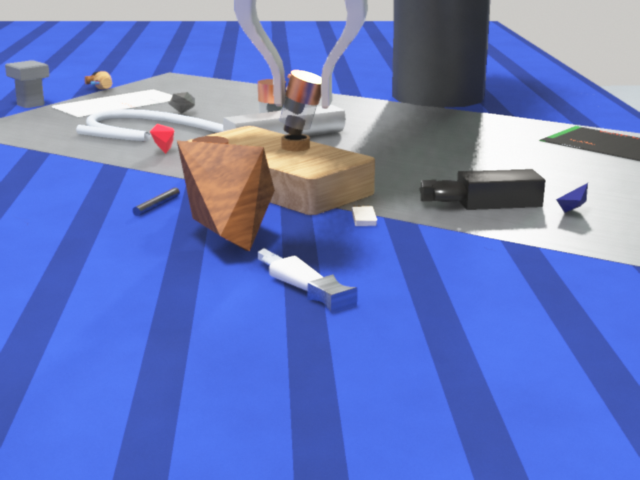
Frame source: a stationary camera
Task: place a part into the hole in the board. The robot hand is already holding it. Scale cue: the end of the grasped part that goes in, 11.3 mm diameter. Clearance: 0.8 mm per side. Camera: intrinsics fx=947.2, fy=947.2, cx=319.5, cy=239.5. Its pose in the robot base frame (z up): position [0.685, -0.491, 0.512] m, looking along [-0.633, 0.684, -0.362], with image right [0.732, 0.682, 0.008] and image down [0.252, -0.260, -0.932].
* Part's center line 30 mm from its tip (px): (306, 83)
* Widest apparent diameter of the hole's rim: 22 px
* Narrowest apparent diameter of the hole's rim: 6 px
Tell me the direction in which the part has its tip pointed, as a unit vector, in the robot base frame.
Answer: [-0.23, -0.16, -0.96]
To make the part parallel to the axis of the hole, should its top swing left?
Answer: Yes
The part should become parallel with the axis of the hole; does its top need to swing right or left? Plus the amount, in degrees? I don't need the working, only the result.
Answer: Left, 16 deg
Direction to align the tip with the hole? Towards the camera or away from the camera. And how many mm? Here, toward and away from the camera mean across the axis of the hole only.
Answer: Unclear from this view: probably between 0.0 mm and 10.0 mm away. A closer look or another angle would help.
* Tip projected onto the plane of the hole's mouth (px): (292, 138)
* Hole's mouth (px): (295, 137)
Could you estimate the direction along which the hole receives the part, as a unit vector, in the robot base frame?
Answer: [0.00, 0.00, -1.00]
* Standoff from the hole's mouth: 3.7 mm
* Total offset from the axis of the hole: 2.9 mm
